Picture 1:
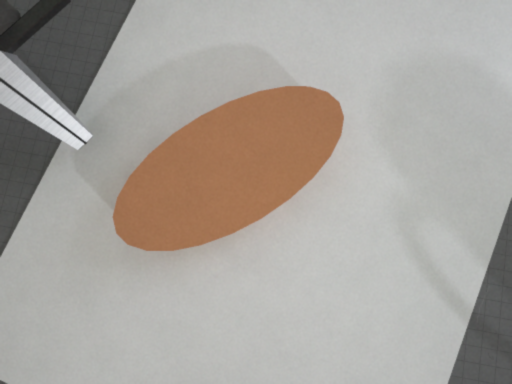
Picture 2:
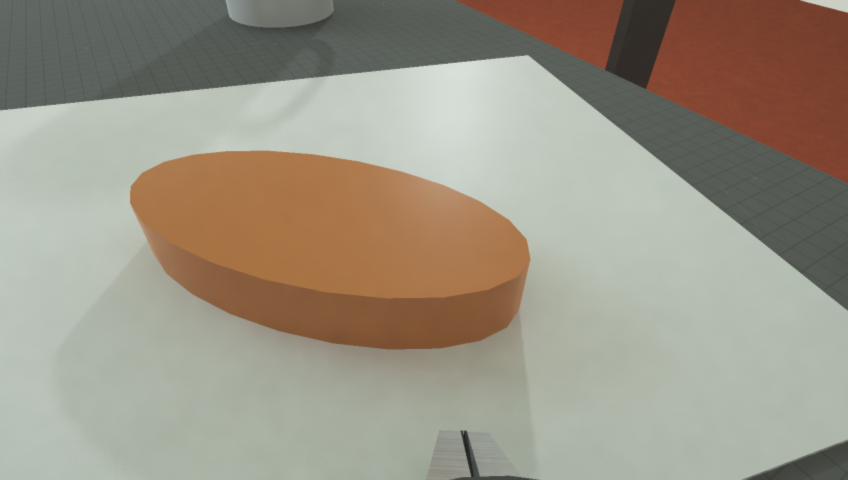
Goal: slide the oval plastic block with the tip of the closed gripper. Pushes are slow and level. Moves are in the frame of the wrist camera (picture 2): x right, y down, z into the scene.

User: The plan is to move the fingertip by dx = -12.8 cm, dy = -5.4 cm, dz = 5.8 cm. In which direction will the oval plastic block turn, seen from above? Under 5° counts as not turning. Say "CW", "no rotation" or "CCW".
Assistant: no rotation

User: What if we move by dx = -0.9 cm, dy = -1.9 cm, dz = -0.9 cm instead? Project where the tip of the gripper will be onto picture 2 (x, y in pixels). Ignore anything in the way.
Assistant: [427, 382]

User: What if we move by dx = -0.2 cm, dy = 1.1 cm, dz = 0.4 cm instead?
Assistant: [454, 479]
